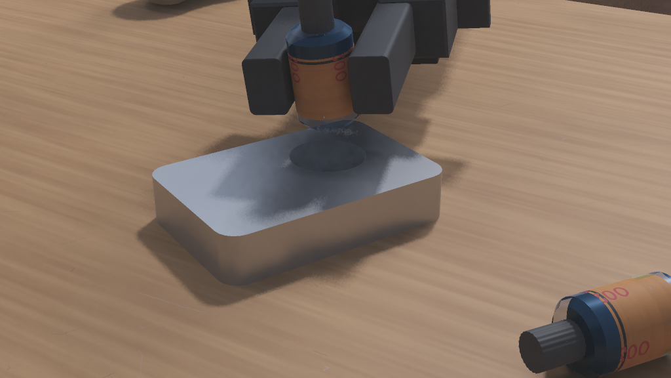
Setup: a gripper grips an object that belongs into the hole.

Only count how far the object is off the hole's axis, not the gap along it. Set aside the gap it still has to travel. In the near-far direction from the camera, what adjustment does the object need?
Move it farther from the camera.
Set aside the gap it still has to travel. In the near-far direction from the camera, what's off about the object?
It's too near the camera.
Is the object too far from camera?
No
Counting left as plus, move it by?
1 mm
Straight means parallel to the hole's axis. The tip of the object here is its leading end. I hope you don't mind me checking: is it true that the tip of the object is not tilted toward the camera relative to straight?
Yes
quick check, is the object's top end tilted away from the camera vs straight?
no
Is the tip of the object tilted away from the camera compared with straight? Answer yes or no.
yes
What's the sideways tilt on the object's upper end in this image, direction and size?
Left, 7°
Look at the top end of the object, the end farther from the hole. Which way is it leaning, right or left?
Left
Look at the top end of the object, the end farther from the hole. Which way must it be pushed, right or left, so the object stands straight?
Right
